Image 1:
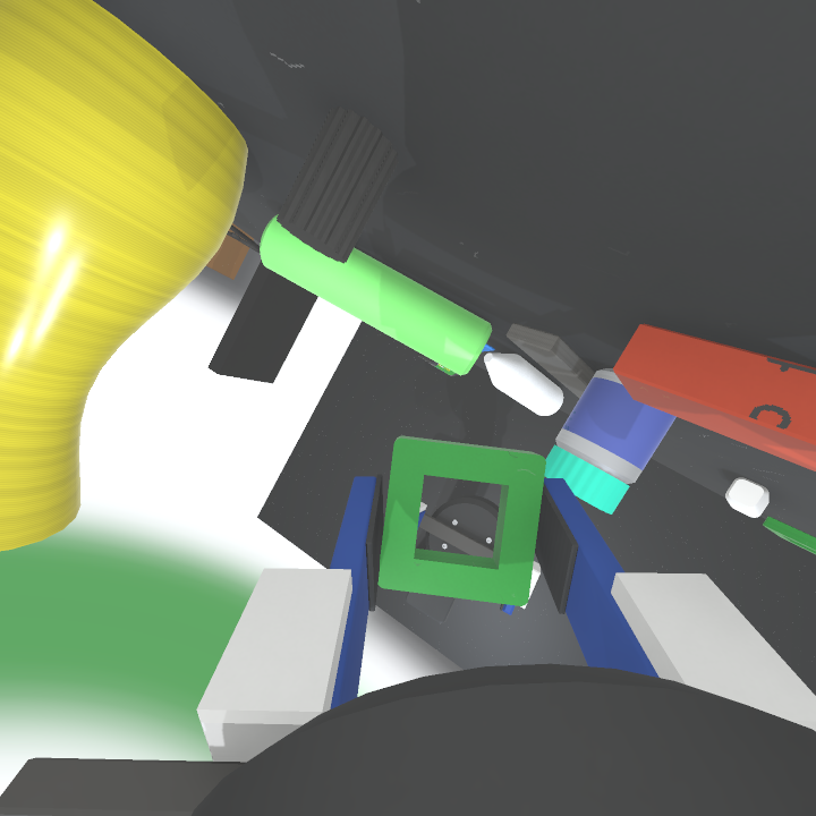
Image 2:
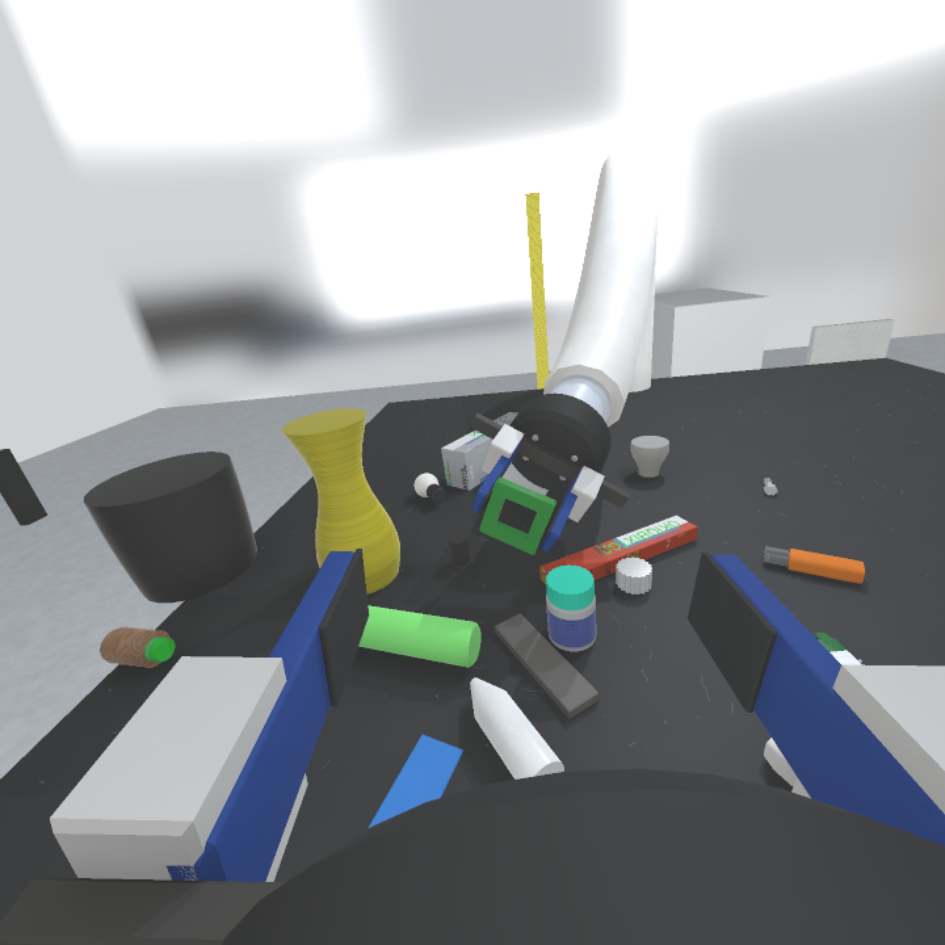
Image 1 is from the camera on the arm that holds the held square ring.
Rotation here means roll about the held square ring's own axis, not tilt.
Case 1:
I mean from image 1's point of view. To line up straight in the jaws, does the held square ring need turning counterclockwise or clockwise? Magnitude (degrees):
counterclockwise, 7 degrees
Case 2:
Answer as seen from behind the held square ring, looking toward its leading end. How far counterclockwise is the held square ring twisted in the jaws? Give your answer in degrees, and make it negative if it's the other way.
-7
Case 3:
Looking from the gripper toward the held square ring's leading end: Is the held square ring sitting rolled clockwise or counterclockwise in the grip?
clockwise
